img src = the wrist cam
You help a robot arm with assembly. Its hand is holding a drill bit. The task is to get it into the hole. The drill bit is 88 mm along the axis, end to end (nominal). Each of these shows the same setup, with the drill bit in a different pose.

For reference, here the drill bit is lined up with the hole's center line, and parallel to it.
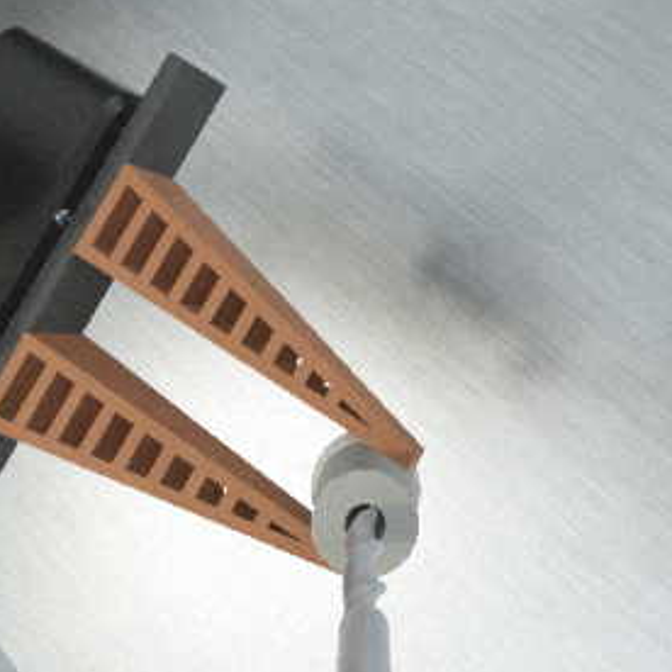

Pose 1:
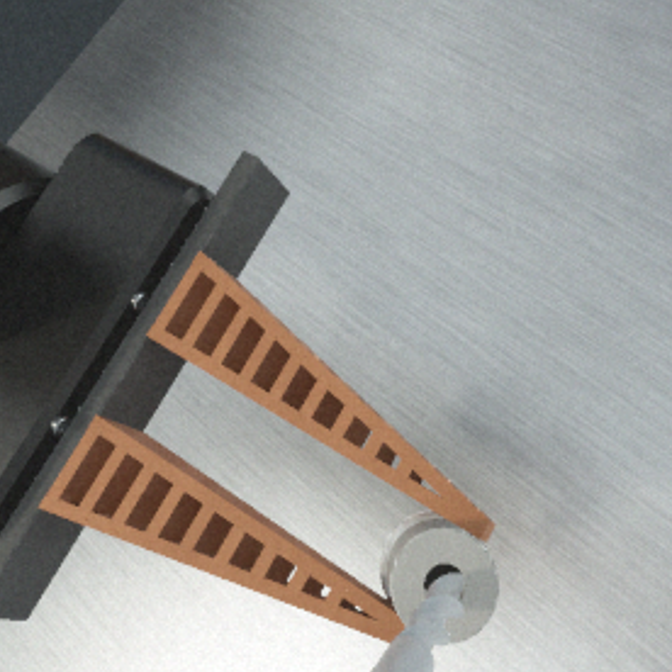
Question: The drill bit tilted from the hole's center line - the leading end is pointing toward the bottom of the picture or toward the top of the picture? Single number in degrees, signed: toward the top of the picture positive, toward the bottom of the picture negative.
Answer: 4

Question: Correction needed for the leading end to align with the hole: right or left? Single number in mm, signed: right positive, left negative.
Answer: -1

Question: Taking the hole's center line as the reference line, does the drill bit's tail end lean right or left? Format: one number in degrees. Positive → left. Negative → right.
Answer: 13

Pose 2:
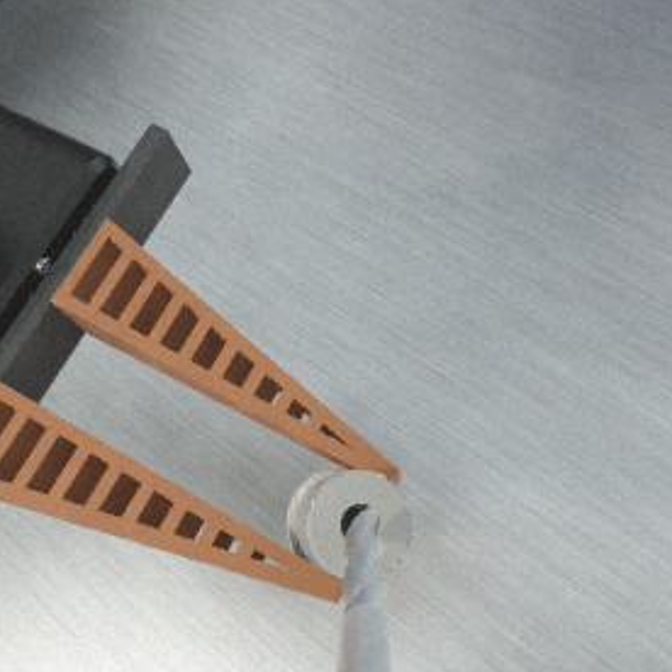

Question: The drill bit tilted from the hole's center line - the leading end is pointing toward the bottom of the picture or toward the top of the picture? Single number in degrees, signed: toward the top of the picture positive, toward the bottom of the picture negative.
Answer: 17

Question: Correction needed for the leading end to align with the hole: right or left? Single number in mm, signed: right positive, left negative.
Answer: 0

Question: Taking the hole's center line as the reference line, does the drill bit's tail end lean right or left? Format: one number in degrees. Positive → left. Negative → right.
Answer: 10

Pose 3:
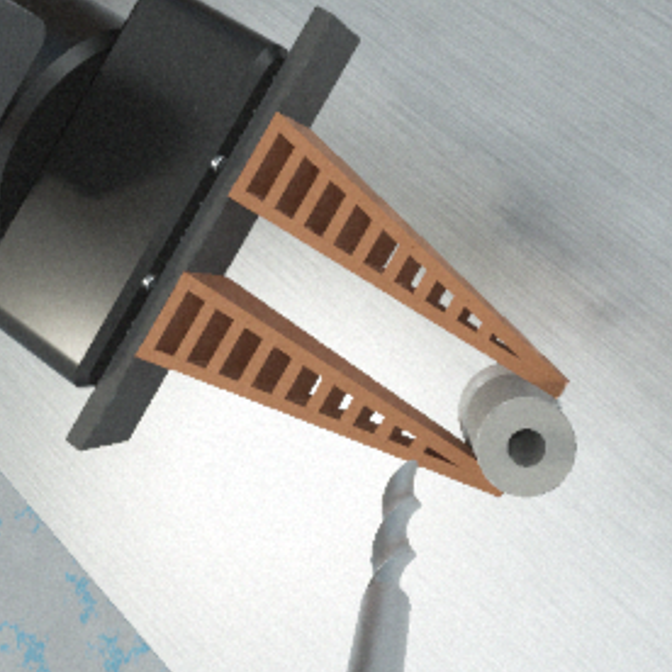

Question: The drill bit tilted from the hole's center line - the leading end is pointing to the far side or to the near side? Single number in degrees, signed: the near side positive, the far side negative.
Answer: 3

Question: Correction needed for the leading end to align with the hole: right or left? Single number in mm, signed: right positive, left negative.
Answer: 26

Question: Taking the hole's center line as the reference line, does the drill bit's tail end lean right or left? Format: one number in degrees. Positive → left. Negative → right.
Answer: 7

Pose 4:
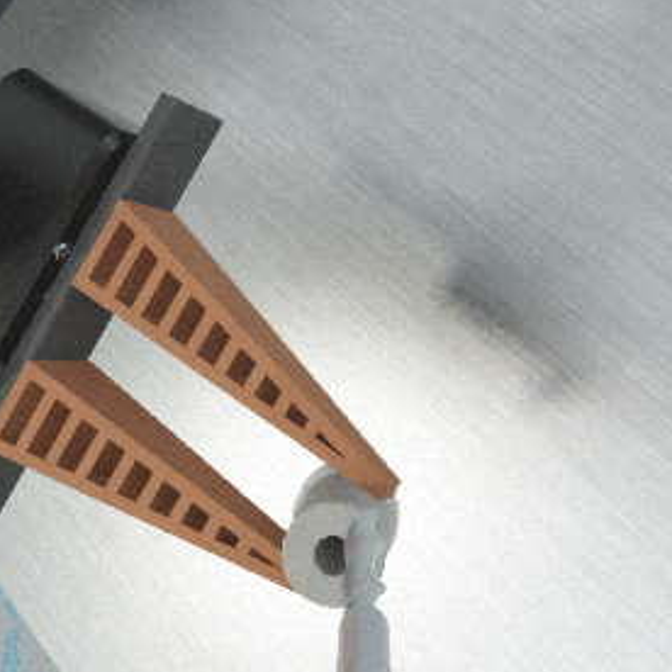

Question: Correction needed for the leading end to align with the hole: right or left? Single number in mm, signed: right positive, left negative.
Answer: -4

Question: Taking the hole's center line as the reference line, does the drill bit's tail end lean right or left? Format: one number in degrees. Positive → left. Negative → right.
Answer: -4

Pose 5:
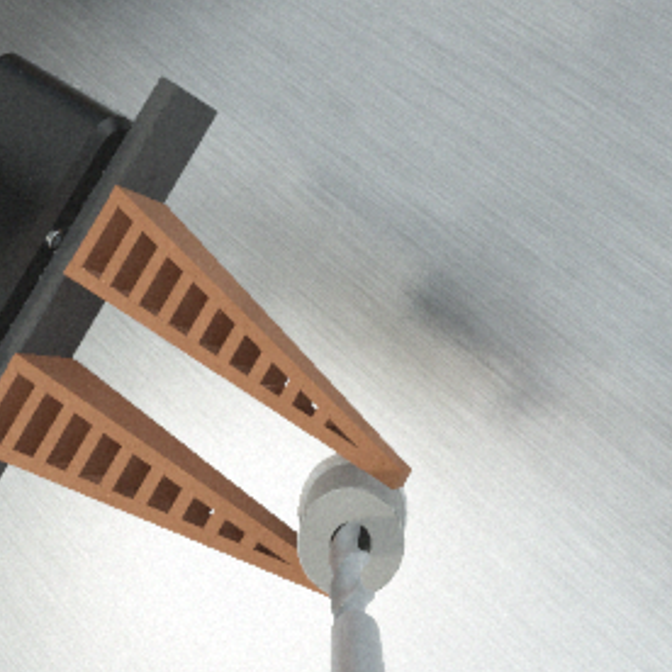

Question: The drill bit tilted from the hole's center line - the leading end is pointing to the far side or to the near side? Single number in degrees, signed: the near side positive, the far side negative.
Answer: 1

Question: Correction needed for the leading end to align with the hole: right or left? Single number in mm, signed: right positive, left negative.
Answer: 1

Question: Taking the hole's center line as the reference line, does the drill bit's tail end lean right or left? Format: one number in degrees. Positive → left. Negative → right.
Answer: -2

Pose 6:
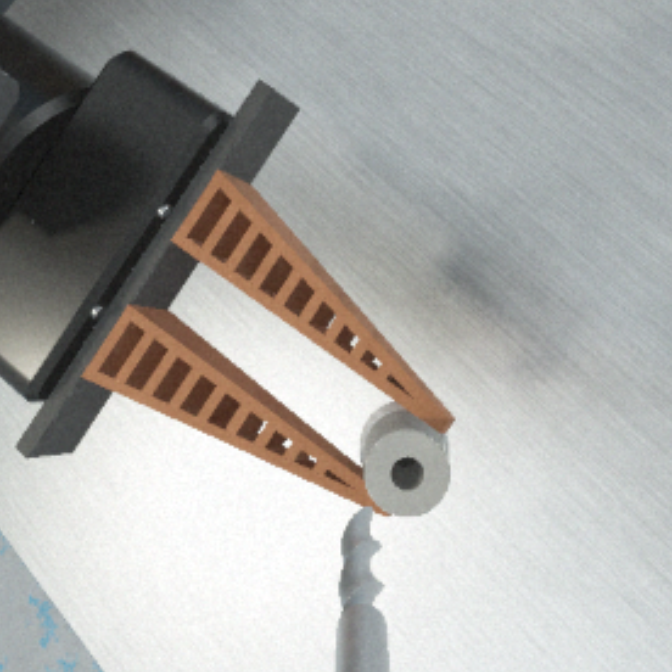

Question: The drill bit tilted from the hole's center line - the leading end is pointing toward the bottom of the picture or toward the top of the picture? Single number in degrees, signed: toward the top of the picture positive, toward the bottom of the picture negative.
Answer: 0

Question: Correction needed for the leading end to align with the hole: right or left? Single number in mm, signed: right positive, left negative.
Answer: 11

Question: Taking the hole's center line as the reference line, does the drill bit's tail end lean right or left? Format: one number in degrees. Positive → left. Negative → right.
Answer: -1

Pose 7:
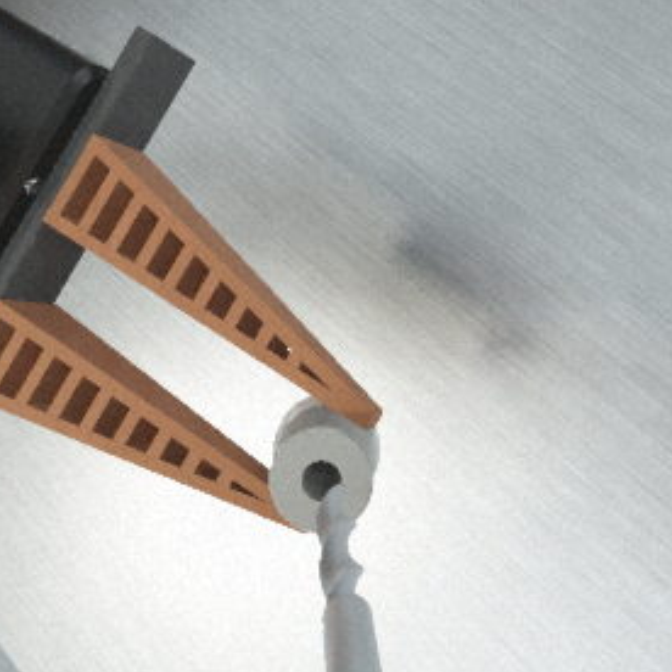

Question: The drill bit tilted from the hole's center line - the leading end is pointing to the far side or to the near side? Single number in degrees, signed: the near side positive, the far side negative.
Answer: 3

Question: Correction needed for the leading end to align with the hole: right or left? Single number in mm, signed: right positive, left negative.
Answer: -3

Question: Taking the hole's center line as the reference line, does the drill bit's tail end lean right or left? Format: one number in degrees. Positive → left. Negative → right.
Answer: -5
